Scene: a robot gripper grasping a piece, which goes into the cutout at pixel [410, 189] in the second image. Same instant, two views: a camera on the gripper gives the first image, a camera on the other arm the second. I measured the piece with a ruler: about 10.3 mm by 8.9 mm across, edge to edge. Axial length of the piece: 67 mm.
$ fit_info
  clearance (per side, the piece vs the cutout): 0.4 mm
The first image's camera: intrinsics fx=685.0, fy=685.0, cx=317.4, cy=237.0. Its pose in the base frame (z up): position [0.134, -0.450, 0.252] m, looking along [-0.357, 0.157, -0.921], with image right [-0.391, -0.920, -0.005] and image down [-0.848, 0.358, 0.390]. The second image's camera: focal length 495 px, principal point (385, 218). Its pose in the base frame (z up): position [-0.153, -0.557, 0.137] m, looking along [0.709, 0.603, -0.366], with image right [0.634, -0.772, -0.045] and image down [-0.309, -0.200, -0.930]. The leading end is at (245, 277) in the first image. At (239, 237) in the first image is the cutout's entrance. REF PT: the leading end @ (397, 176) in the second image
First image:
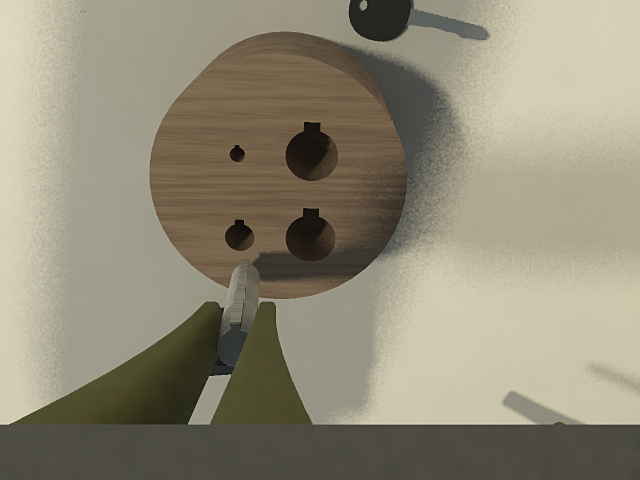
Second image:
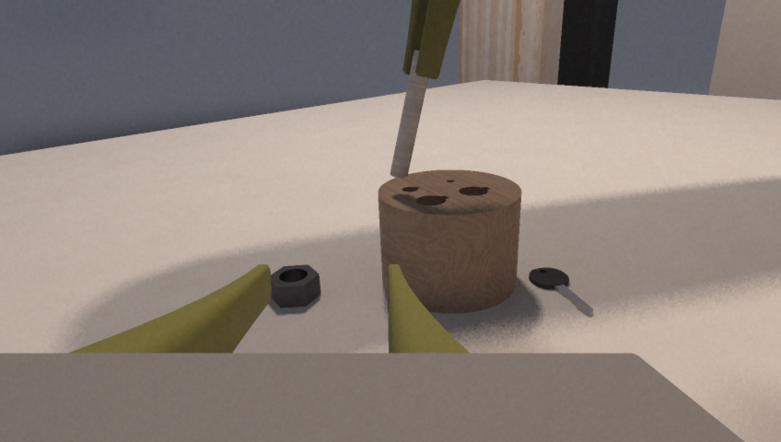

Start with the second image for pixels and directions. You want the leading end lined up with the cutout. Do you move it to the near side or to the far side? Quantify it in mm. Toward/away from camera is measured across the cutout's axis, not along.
7 mm to the far side
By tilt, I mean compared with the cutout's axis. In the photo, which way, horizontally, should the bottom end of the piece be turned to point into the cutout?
Right
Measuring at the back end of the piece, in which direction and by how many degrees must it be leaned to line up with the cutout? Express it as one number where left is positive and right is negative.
+13°
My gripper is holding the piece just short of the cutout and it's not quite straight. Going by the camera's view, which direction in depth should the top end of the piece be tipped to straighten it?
Toward the camera
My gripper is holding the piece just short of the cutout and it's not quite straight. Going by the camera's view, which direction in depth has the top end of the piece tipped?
Away from the camera
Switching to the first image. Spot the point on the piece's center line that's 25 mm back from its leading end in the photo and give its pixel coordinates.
(243, 298)
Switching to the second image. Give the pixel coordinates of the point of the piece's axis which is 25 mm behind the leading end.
(406, 132)
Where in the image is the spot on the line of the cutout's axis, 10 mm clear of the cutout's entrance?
(409, 172)
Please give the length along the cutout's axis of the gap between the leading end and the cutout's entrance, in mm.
10
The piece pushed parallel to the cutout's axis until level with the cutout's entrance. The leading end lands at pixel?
(398, 193)
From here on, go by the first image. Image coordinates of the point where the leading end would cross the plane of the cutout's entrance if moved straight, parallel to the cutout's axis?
(249, 263)
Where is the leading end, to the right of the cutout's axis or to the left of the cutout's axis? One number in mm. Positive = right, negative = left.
5
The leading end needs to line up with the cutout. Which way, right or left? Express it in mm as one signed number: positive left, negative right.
5
